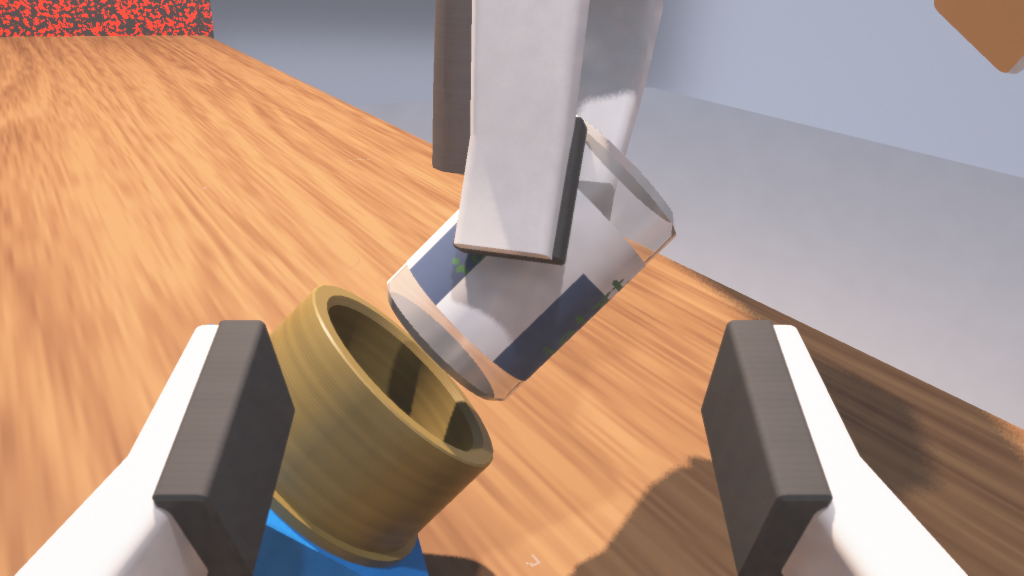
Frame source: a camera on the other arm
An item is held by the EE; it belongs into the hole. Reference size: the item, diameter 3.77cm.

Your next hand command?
It's lined up and straight, so push it straight in.
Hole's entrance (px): (408, 371)
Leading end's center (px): (442, 345)
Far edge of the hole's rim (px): (424, 355)
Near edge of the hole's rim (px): (386, 392)
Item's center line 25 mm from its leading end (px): (521, 267)
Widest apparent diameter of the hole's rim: 200 px
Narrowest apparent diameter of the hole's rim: 53 px
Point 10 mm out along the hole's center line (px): (439, 340)
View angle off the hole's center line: 75°
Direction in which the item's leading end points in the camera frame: [-0.71, 0.70, 0.09]
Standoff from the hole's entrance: 9.7 mm
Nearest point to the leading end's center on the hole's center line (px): (438, 341)
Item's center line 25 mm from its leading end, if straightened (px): (520, 267)
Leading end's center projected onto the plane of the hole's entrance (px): (412, 374)
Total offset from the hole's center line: 1.2 mm
